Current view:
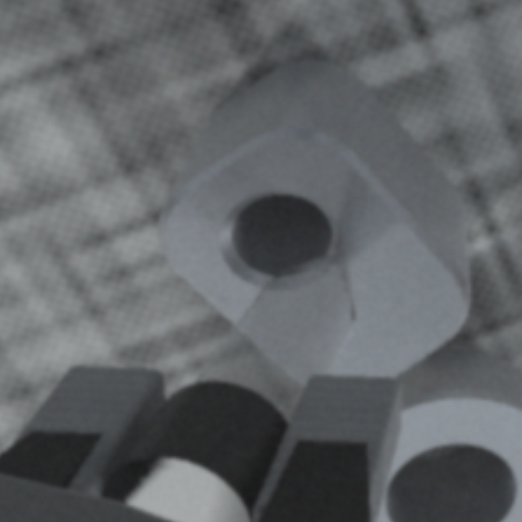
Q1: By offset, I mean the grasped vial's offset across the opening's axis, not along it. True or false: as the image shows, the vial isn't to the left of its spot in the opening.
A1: True
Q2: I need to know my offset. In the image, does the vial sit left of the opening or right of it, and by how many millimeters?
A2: Right of it, 8 mm
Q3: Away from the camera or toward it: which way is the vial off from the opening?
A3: away
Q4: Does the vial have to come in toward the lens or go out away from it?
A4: in
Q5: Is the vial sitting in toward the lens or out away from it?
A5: out
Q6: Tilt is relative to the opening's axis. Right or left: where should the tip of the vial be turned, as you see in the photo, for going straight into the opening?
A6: left
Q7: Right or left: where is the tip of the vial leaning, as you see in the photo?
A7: right
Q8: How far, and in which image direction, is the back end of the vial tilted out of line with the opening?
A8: 15° to the left
